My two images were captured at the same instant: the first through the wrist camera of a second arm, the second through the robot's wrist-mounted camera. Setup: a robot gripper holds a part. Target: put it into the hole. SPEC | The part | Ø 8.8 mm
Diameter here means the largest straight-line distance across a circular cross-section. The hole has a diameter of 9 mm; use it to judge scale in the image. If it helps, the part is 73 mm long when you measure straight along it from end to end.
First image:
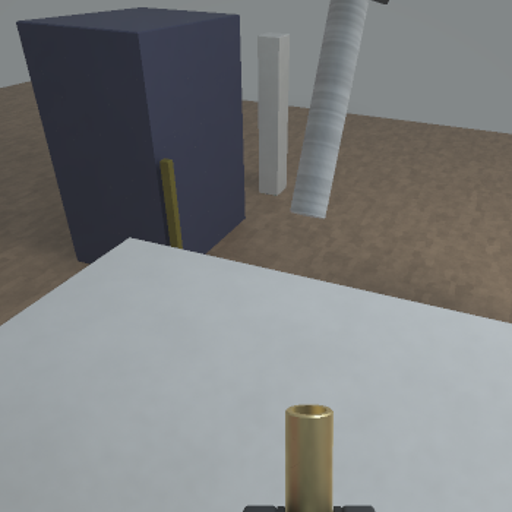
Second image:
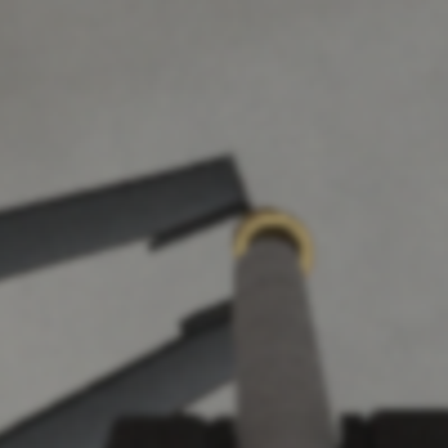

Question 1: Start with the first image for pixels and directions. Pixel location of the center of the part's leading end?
(307, 215)
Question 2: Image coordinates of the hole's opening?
(309, 409)
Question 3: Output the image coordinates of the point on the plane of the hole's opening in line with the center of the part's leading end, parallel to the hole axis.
(307, 412)
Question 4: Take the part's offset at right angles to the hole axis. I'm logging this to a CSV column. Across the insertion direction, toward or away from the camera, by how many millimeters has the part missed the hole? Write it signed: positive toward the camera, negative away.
2.3
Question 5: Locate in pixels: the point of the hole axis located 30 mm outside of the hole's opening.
(309, 293)
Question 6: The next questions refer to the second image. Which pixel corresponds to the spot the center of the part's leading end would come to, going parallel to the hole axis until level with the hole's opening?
(258, 254)
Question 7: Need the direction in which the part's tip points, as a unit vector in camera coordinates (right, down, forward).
[0.00, -0.01, 1.00]
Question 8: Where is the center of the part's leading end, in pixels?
(268, 274)
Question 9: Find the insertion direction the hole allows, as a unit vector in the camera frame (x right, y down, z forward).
[0.00, 0.20, 0.98]
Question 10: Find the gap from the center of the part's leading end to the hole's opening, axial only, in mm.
49.4
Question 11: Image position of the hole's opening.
(273, 252)
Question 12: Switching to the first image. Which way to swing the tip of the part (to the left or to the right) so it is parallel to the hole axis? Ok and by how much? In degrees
11° right
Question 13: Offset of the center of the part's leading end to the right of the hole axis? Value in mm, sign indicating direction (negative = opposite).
-0.5
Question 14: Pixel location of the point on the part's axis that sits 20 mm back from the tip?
(323, 131)
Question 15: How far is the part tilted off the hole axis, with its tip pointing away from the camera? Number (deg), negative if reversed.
4
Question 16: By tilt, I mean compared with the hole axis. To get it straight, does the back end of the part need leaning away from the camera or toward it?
Away from the camera
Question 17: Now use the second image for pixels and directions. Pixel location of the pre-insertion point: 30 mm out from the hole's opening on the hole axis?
(281, 263)
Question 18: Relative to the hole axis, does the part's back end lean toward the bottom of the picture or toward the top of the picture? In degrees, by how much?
12° down
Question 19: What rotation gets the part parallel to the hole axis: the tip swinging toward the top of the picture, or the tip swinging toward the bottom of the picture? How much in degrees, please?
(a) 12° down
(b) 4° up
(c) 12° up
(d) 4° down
a
